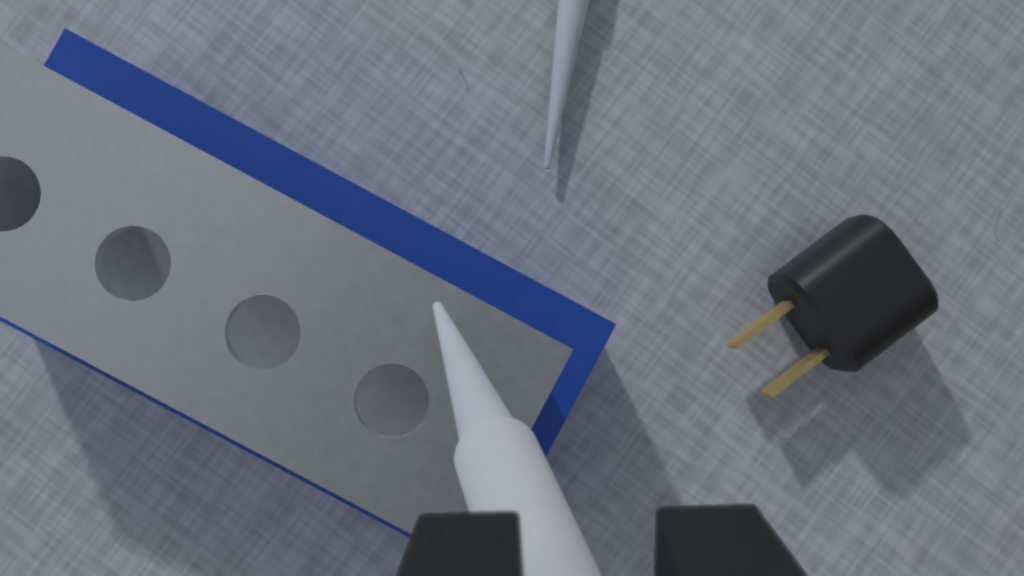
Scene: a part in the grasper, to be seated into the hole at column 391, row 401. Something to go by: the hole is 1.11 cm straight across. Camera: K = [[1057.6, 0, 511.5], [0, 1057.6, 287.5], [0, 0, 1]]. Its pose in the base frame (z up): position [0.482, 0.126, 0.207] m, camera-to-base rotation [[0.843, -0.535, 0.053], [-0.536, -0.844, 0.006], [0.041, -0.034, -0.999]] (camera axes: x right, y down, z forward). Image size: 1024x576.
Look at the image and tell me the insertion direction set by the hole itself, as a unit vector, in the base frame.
[0.00, 0.00, -1.00]

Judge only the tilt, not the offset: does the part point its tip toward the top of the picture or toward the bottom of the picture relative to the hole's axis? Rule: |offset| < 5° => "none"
up

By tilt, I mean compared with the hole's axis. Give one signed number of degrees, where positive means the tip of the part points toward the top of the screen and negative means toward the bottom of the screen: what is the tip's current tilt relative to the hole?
23.6

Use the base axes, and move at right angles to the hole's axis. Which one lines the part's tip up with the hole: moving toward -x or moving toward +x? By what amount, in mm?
-x, 13.3 mm

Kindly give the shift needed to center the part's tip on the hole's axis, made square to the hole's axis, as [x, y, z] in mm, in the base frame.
[-13.3, -7.9, 0.0]

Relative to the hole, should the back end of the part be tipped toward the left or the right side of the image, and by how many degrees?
Toward the left side, 10.4 degrees

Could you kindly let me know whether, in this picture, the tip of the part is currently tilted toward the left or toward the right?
The tip is tilted toward the left.

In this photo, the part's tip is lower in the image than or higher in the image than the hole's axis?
higher

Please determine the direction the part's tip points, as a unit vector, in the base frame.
[0.06, 0.43, -0.90]

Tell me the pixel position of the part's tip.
[437, 306]

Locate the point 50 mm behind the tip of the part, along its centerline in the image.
[515, 503]

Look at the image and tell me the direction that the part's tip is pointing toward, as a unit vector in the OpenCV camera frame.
[-0.22, -0.37, 0.90]

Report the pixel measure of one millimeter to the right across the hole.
6.8

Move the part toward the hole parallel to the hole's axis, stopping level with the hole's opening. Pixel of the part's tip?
[439, 307]

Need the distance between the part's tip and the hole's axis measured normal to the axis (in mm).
15.5 mm
